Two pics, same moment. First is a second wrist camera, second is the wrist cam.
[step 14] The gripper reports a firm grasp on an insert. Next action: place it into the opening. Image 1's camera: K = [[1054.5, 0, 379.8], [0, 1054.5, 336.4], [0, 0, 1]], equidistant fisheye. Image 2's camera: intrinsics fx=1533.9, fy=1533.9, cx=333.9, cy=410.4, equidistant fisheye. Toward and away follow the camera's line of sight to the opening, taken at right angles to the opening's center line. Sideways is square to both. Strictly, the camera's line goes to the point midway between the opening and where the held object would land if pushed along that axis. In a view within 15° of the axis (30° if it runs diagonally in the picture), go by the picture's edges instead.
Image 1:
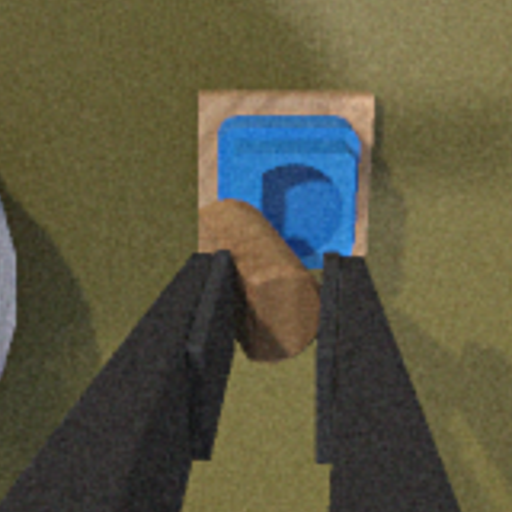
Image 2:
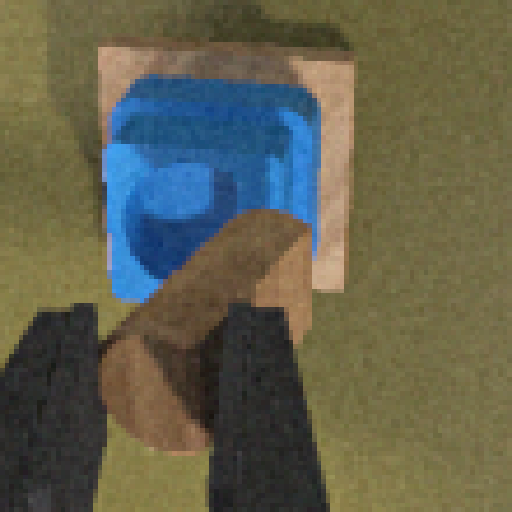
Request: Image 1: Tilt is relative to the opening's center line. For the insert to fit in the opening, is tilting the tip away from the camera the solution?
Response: Yes

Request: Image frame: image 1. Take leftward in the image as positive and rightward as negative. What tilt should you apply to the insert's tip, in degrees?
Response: -13°

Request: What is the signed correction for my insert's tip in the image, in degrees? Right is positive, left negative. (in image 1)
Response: 13°

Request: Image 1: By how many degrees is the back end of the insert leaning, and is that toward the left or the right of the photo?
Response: 13°, toward the right.

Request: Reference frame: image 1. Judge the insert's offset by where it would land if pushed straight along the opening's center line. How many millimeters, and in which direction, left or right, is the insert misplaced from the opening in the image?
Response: 12.0 mm, left

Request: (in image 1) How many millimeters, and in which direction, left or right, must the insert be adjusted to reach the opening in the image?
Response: 12.0 mm, right

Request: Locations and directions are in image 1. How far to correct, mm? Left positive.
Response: -12.0 mm
